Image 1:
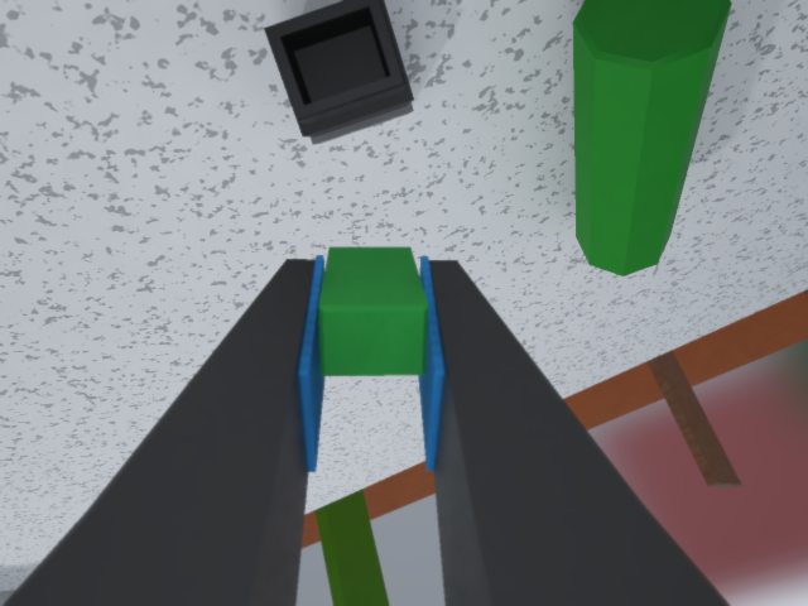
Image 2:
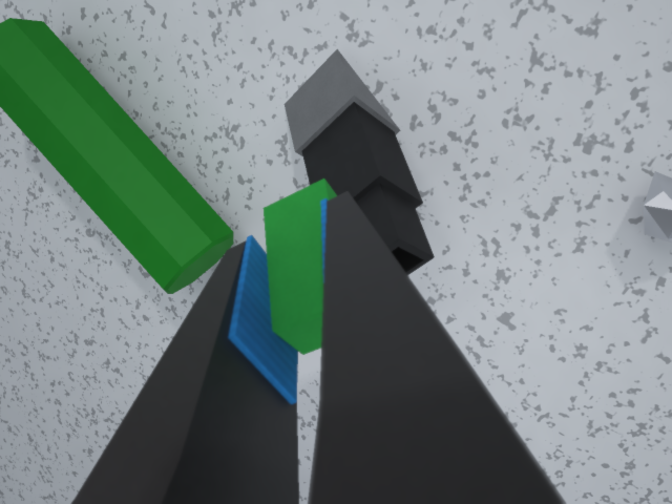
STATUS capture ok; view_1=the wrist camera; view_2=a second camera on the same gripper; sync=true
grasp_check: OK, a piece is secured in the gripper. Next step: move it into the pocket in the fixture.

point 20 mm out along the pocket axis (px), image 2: (411, 336)
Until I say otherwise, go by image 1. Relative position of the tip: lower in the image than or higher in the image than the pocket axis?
lower
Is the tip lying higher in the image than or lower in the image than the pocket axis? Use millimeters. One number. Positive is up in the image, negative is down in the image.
-36
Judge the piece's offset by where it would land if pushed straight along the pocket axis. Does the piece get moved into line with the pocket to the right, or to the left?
left
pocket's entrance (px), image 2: (389, 269)
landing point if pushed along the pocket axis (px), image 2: (304, 204)
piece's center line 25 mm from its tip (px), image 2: (320, 304)
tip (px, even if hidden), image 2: (305, 206)
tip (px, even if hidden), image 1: (369, 273)
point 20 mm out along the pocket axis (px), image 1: (327, 37)
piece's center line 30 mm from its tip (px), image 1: (373, 341)
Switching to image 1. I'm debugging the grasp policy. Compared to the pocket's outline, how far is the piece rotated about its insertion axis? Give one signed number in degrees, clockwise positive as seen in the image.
19.0°
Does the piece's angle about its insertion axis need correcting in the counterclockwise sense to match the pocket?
Yes.
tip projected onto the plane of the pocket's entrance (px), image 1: (369, 272)
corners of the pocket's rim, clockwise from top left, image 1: (279, 36), (369, 5), (390, 75), (304, 105)
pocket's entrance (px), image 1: (336, 56)
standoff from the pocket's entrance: 1 mm
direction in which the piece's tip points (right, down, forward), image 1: [-0.07, -0.35, 0.94]
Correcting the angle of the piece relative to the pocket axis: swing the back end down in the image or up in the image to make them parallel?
up
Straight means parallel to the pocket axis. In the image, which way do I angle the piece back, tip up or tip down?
Tip down
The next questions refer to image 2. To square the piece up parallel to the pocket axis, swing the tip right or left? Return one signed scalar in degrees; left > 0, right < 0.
2.5
